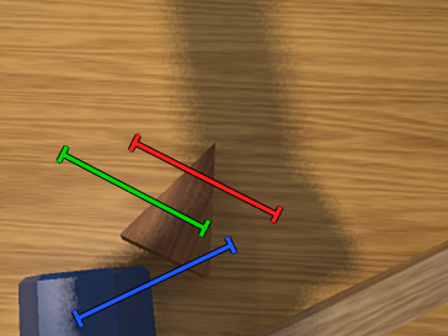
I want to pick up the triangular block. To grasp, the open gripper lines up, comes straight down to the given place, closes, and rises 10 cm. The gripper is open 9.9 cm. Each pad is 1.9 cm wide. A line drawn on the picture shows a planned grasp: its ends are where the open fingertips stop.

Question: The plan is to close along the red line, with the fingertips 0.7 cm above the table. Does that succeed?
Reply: Yes
